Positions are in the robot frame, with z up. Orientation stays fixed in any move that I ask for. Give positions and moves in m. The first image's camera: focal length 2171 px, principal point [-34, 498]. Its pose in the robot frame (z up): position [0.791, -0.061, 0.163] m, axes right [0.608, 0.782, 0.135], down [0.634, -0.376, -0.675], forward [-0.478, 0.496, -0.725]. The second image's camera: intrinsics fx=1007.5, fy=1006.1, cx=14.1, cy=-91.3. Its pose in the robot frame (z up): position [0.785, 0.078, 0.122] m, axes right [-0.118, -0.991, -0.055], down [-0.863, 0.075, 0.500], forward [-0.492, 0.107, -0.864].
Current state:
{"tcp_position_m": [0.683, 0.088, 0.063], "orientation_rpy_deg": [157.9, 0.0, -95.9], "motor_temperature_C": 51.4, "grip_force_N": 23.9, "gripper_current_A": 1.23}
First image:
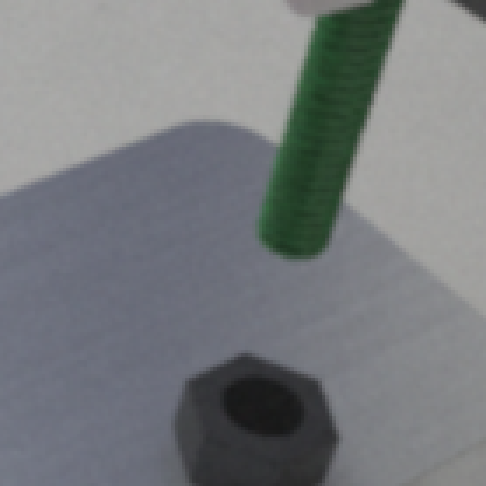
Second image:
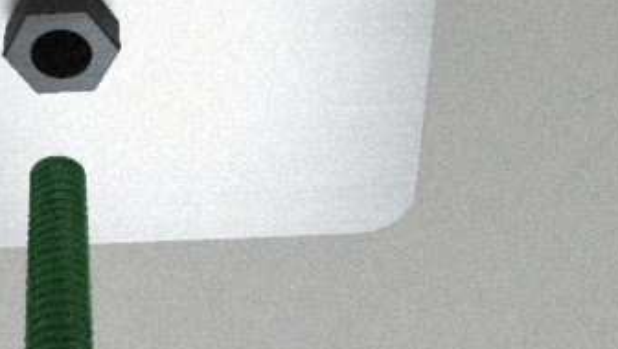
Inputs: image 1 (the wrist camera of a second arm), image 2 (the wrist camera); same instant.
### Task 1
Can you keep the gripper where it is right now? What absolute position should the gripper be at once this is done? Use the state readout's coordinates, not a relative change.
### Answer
[0.683, 0.088, 0.063]

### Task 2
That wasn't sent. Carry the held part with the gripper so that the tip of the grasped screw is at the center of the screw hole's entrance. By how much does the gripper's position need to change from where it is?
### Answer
[0.004, 0.000, -0.022]

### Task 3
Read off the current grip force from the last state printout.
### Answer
23.9 N
